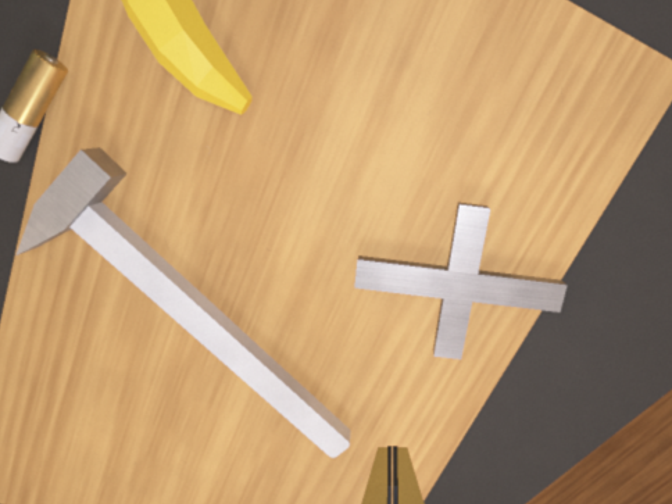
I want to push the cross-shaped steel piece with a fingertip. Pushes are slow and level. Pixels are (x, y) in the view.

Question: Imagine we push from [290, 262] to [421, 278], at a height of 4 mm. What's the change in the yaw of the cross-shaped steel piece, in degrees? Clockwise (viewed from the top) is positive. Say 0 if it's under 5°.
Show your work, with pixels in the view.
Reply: In the view, it goes mostly right.
The center of mass is at [459, 283].
The push's line passes through the center of mass.
Pushing right, through the center of mass, slides it with almost no turn.
Answer: 0
